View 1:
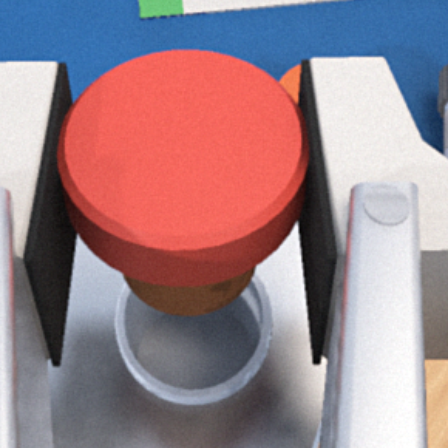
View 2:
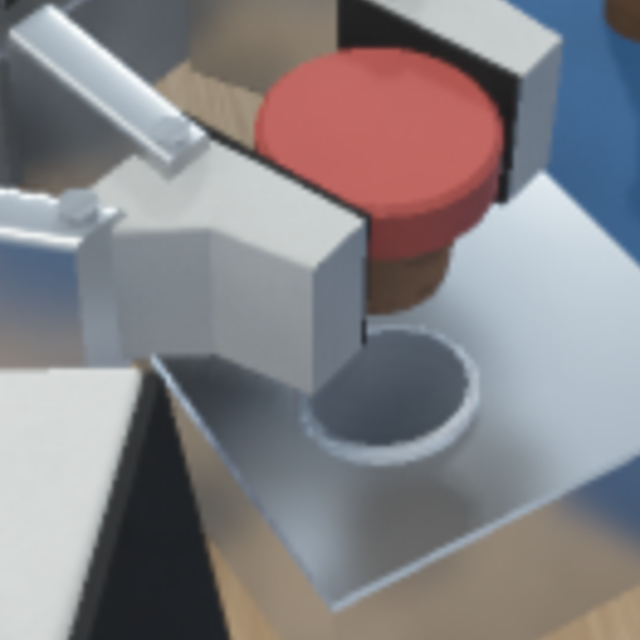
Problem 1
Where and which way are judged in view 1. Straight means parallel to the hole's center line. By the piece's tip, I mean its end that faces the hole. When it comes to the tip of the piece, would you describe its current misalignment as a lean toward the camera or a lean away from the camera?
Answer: Toward
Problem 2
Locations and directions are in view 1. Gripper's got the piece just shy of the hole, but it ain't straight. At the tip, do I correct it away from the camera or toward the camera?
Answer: Away
